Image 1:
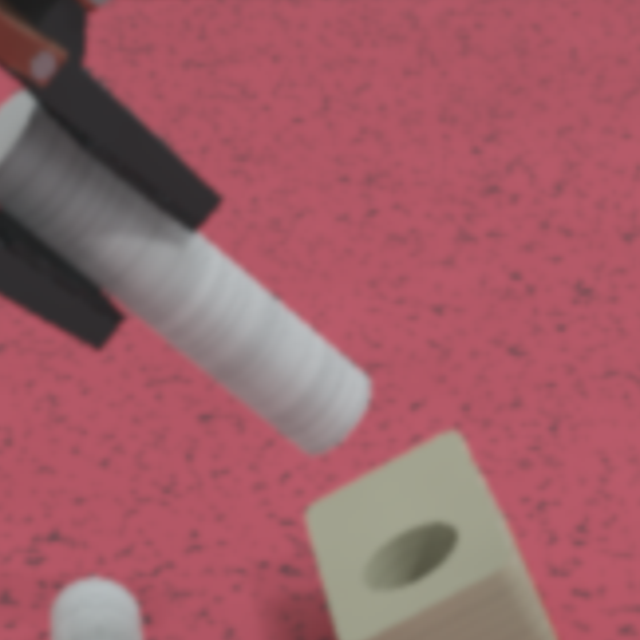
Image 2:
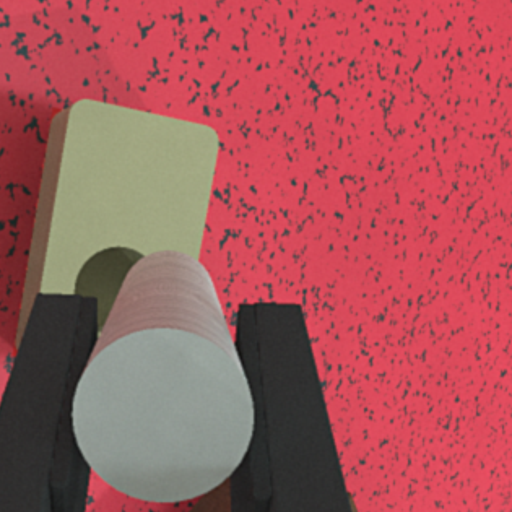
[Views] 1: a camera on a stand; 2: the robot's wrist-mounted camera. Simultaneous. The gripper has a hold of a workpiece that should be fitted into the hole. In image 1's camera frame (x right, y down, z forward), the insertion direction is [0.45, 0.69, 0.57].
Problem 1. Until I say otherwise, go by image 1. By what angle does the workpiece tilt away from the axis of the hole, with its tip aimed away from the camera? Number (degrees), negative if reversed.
5
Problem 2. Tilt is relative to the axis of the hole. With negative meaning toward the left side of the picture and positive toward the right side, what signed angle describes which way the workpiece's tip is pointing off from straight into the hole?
+19°
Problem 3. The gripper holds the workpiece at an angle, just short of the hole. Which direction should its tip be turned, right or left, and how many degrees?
Left, 19 degrees
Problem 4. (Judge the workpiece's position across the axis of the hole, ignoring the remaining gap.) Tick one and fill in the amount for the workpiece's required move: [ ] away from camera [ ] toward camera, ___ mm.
Toward camera, 2.1 mm
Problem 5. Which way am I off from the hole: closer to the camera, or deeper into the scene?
Deeper into the scene.
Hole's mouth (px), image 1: (409, 556)
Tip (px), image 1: (335, 414)
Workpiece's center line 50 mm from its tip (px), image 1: (152, 263)
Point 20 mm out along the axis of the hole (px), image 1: (366, 480)
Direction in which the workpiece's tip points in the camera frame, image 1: [0.69, 0.45, 0.57]
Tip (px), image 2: (167, 296)
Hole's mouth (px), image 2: (118, 291)
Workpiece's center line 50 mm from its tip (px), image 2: (165, 345)
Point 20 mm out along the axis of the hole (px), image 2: (141, 299)
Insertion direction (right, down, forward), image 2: [-0.26, -0.12, 0.96]
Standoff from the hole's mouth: 35.0 mm
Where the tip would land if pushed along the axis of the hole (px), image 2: (122, 283)
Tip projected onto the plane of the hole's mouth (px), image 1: (411, 550)
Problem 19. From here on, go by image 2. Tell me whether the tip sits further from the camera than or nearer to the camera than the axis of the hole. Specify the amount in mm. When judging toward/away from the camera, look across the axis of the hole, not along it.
Further, 0.5 mm
